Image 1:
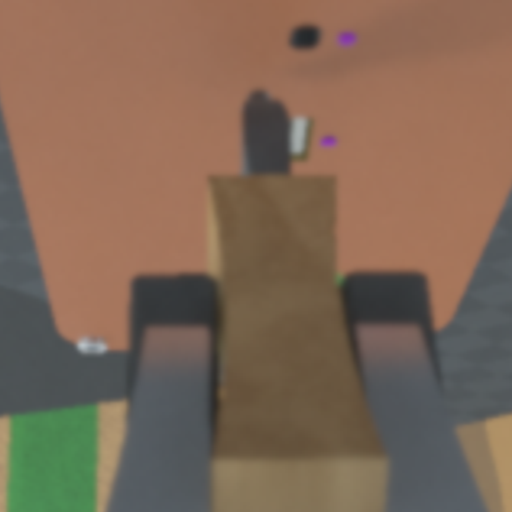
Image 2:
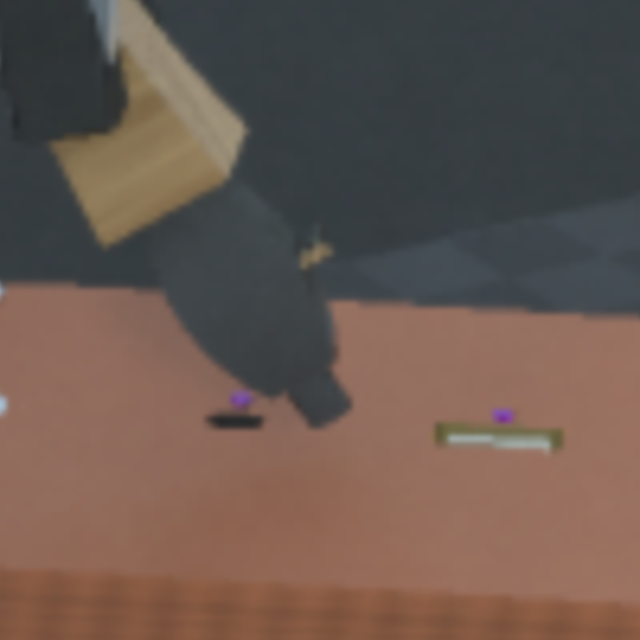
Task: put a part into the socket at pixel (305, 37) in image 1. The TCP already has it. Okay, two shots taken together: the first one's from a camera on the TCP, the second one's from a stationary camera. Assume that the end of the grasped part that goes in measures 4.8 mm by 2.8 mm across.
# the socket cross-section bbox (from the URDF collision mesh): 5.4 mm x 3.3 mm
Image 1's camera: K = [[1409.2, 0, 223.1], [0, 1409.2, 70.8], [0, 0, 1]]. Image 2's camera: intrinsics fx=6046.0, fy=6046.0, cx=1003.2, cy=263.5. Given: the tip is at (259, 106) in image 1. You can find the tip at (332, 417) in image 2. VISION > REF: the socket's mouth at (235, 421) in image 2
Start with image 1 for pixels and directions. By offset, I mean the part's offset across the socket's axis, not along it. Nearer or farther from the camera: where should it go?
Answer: nearer
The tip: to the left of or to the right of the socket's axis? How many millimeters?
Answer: 5.7 mm left
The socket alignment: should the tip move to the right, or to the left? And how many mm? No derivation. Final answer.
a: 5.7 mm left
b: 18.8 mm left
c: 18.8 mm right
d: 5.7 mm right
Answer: d
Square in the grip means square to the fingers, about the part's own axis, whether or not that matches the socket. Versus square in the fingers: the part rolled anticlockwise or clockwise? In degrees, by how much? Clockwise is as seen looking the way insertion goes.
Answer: Hard to tell from this view: probably between 23° clockwise and 7° anticlockwise. A closer look or another angle would help.
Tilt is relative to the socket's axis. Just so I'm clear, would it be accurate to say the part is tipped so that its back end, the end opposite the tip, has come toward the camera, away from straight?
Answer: Yes
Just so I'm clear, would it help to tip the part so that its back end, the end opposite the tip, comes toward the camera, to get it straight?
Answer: No
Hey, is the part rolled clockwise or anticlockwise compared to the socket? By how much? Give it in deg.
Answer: Can't tell exactly from this view: probably between 7° clockwise and 23° anticlockwise. I'd look again from closer, or from another side.
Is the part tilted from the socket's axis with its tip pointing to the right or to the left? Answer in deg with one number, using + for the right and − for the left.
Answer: -2
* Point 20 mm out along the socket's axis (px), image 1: (317, 202)
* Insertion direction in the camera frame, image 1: [-0.03, -0.87, 0.50]
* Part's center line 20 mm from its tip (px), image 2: (215, 246)
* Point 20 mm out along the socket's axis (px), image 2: (235, 225)
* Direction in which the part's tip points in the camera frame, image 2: [0.51, 0.80, 0.33]
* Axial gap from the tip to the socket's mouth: 3.2 mm
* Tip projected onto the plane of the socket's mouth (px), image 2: (332, 447)
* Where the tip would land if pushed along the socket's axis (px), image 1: (257, 82)
